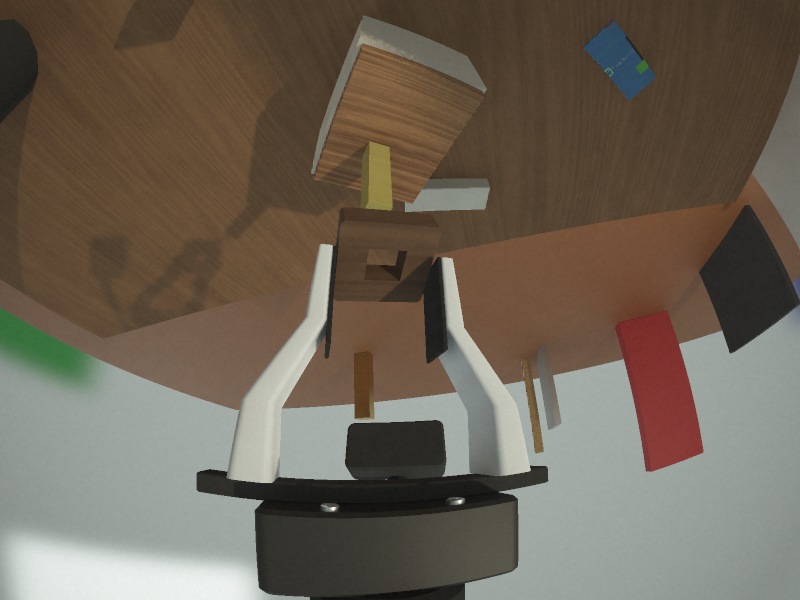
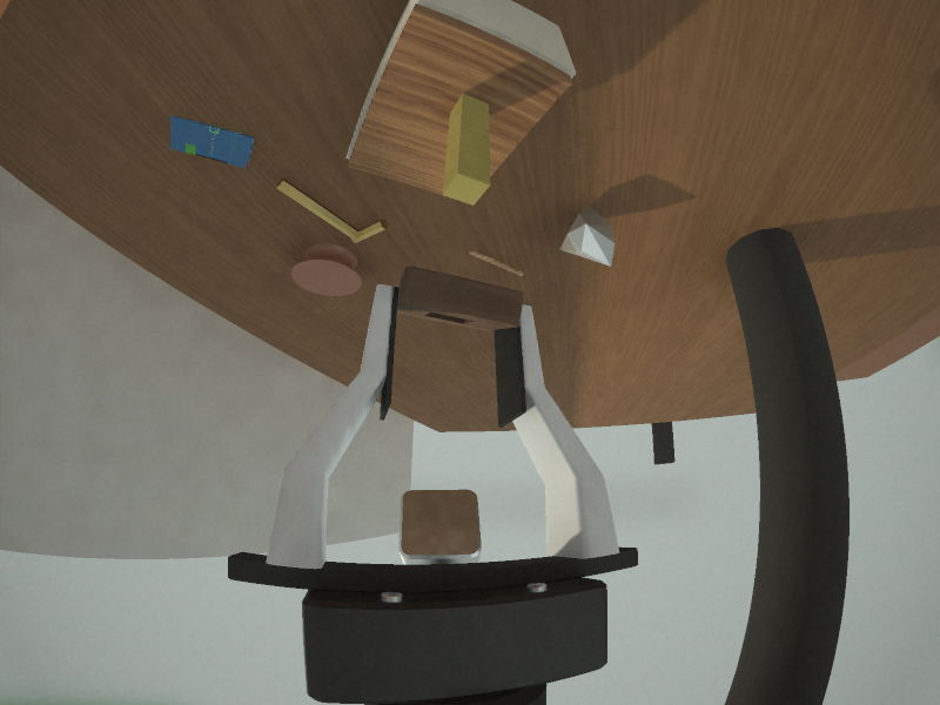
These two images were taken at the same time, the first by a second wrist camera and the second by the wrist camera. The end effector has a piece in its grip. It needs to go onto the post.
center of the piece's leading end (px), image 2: [454, 287]

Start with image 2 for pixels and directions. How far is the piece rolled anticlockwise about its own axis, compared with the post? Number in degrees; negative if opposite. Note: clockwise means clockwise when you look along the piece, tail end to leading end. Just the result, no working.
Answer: 10
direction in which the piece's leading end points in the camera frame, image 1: [-0.19, -0.67, 0.72]

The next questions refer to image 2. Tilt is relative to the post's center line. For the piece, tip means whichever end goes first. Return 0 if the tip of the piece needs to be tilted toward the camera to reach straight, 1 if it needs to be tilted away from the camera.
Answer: 1

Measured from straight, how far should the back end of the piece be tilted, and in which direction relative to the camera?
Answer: 18°, toward the camera

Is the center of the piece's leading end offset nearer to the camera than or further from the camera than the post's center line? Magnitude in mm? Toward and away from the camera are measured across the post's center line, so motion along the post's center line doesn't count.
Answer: 11.8 mm further

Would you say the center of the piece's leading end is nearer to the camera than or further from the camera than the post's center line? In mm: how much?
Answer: 11.8 mm further

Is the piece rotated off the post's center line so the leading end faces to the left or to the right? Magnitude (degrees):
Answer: 8° right

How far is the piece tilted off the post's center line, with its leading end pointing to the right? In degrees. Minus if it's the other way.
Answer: 8
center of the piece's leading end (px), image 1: [381, 250]
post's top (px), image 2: [466, 190]
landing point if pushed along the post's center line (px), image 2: [457, 212]
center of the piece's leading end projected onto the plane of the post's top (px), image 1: [379, 194]
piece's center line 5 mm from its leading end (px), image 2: [451, 303]
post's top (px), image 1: [376, 212]
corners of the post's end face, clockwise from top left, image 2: [457, 173], [490, 185], [473, 205], [442, 195]
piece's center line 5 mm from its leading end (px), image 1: [383, 258]
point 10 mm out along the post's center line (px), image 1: [376, 229]
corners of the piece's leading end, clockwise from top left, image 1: [340, 206], [435, 214], [414, 286], [332, 284]
